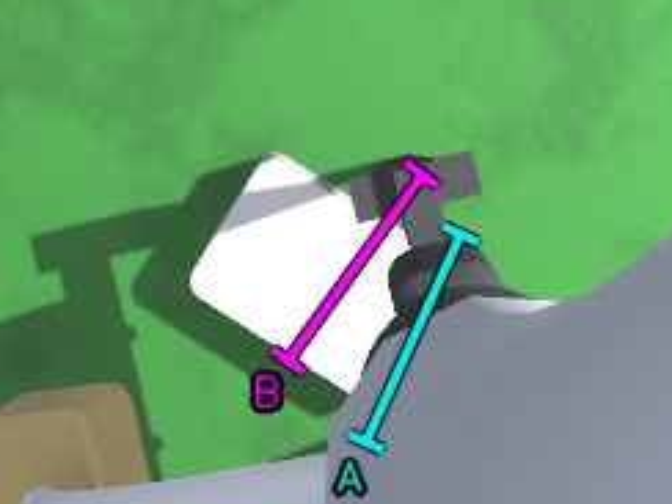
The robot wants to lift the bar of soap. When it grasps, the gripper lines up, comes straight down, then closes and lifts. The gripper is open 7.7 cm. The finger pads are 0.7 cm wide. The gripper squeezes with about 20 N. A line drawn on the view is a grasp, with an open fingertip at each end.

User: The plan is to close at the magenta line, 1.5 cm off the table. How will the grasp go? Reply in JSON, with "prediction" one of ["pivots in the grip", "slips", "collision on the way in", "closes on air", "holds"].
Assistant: {"prediction": "holds"}
